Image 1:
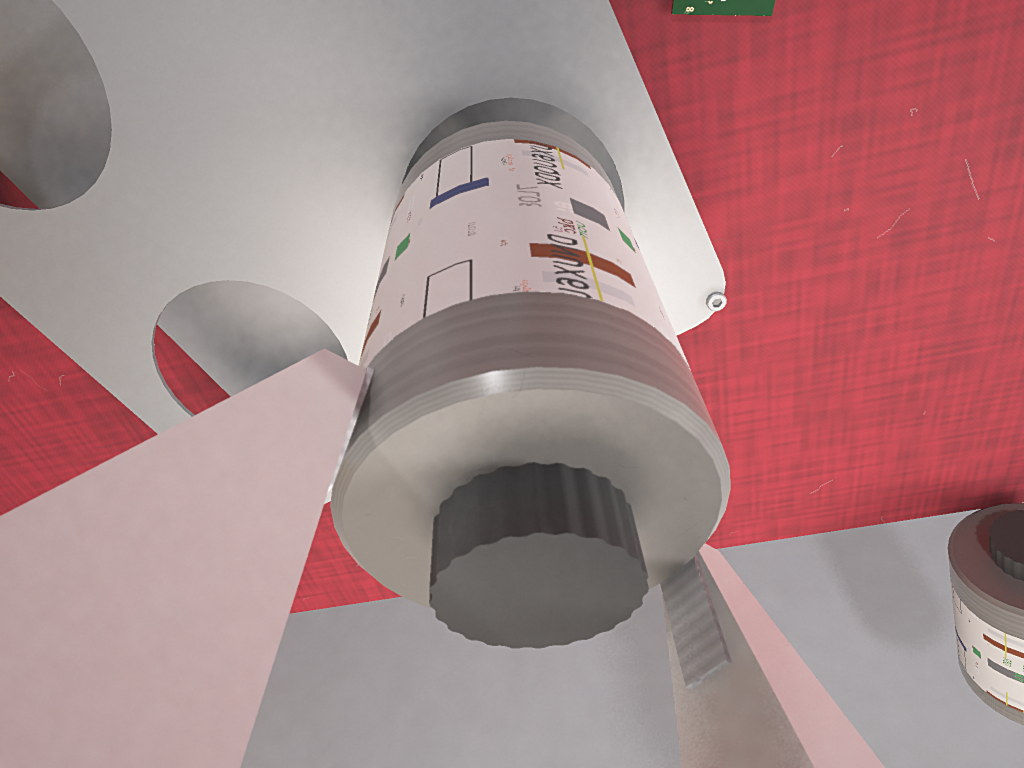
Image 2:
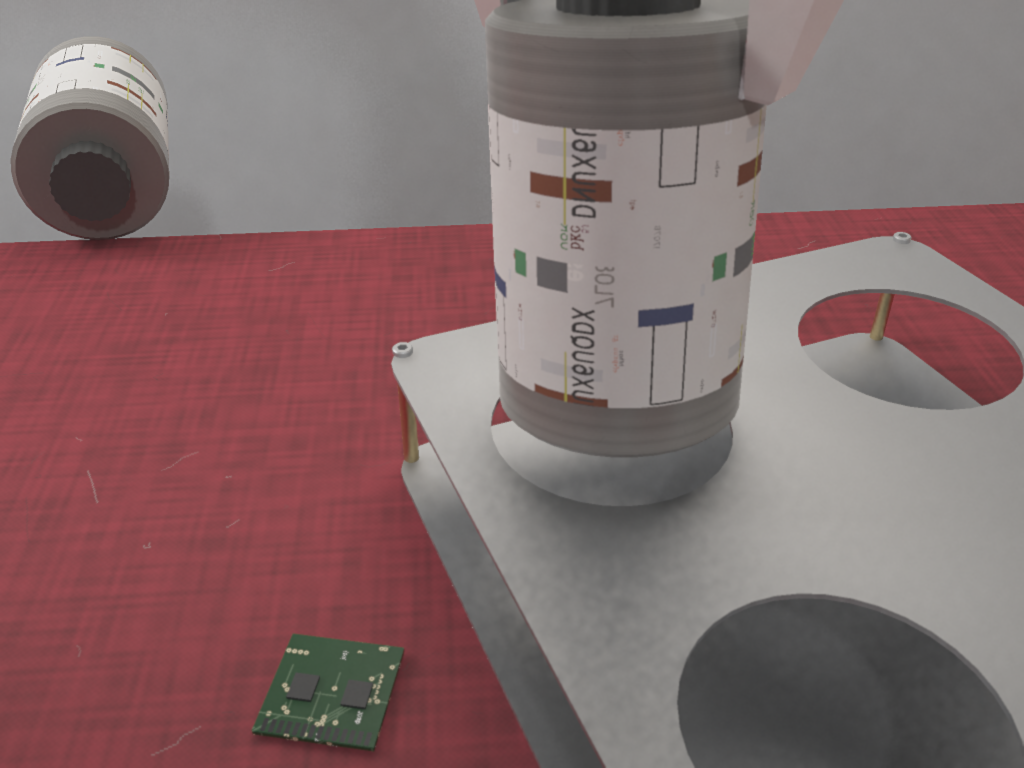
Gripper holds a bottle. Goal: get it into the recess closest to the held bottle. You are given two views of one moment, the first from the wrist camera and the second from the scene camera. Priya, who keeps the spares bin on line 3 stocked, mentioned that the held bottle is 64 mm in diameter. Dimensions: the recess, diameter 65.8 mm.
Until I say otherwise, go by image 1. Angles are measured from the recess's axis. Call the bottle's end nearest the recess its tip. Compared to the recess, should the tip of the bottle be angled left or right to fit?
Right.

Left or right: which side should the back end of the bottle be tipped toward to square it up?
Left

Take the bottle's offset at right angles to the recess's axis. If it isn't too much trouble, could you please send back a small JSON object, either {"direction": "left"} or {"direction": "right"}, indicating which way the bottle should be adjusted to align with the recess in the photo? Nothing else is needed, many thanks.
{"direction": "right"}

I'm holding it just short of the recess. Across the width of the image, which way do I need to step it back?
To the right.

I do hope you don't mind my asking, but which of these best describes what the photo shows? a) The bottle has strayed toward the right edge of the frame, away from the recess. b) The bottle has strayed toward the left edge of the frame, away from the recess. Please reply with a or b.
b

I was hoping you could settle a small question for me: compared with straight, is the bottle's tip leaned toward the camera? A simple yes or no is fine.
Yes

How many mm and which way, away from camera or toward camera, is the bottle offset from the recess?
1.8 mm away from the camera.

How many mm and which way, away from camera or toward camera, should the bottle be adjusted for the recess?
1.8 mm toward the camera.

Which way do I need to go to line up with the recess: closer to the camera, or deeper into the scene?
Closer to the camera.
